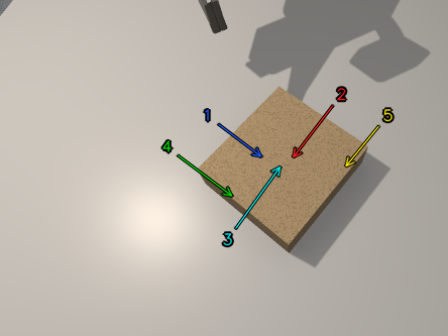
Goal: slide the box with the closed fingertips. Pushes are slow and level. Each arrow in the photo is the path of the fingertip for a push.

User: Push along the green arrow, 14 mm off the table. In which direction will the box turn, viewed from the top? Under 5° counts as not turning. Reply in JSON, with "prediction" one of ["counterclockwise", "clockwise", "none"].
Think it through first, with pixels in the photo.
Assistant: The push goes from (178, 155) to (231, 195).
In the photo, it goes mostly right.
The center of mass is at (283, 165).
The push's line passes below the center of mass.
Pushing right, below the center of mass, turns it counterclockwise.
Answer: {"prediction": "counterclockwise"}
